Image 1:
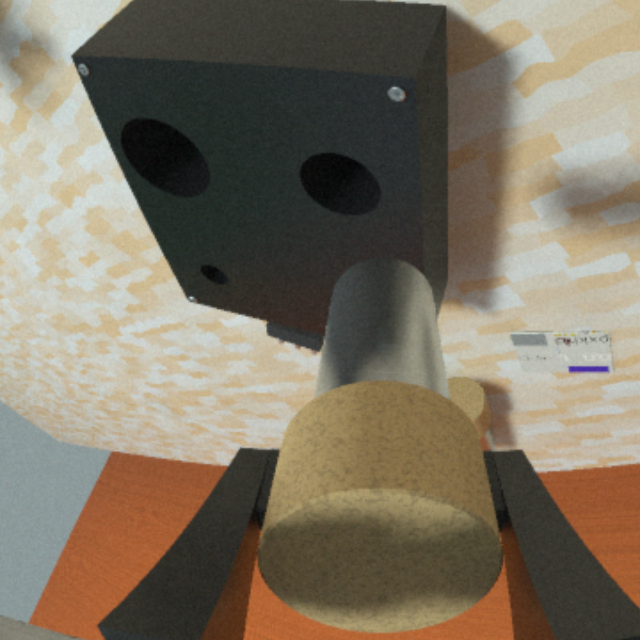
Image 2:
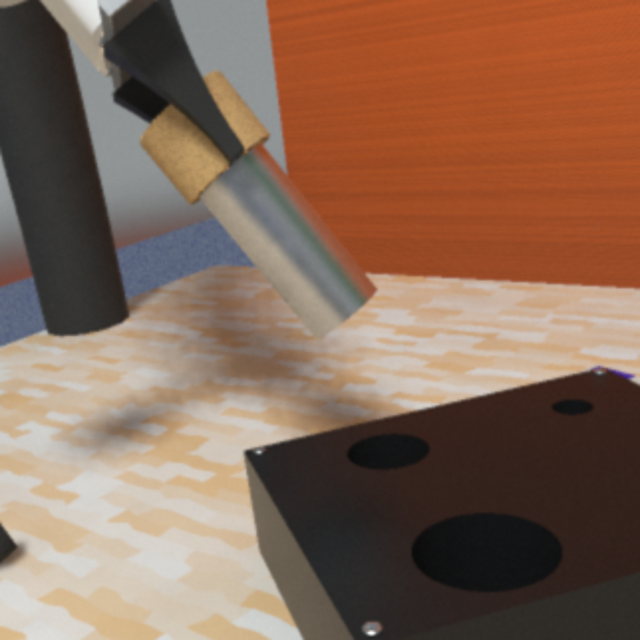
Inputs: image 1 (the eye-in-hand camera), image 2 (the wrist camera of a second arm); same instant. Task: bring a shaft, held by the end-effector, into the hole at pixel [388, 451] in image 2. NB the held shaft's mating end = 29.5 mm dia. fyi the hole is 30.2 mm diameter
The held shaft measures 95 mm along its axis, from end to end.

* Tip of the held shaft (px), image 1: (382, 304)
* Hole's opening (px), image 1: (339, 185)
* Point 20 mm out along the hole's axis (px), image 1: (320, 227)
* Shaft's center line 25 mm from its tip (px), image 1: (382, 348)
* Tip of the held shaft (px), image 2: (346, 313)
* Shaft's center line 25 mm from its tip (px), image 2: (304, 261)
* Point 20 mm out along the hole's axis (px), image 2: (383, 400)
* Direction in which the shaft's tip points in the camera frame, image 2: [0.64, 0.75, 0.17]
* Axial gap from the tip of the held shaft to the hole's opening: 45.6 mm
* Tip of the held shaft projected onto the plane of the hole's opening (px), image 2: (357, 424)
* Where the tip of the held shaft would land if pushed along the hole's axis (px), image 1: (419, 194)

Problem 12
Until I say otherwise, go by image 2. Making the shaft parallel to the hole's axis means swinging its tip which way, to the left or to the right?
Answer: Left

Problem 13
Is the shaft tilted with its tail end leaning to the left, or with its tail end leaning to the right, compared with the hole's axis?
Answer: Left

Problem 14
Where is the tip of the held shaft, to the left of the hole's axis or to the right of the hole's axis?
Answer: Left

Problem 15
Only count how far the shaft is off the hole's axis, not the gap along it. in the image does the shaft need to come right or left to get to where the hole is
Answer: right

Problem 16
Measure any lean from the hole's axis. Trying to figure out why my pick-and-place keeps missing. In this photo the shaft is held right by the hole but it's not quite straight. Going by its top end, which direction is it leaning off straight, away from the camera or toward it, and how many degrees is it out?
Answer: Away from the camera, 7°

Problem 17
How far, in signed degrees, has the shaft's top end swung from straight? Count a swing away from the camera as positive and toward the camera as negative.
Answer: +7°

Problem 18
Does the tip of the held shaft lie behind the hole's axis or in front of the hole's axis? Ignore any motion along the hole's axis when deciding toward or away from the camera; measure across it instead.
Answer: Behind

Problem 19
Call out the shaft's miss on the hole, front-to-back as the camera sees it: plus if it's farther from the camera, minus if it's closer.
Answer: +26.8 mm
